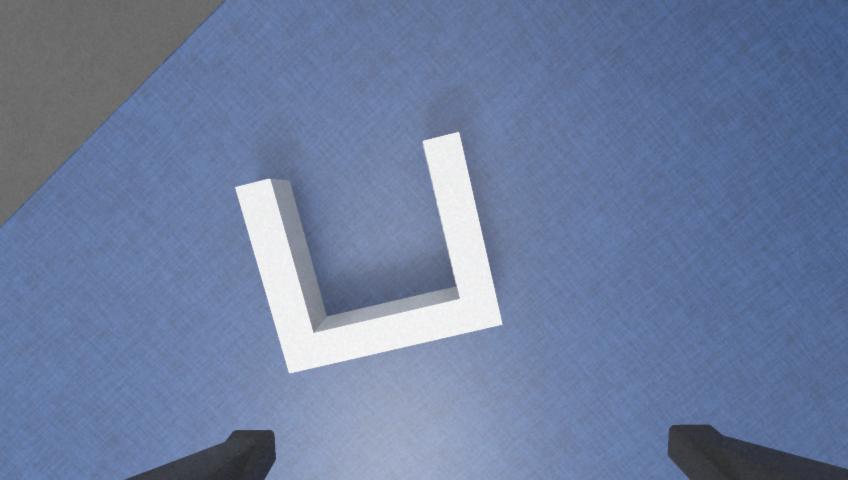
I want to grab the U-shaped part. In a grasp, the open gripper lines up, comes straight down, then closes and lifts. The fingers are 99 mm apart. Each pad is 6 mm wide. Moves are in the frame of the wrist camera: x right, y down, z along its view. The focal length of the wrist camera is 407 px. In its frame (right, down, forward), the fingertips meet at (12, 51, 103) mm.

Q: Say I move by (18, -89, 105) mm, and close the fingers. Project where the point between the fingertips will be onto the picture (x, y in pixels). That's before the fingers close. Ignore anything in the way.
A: (482, 167)

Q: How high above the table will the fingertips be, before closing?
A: 15 mm

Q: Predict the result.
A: It's held firmly, and lifts cleanly.
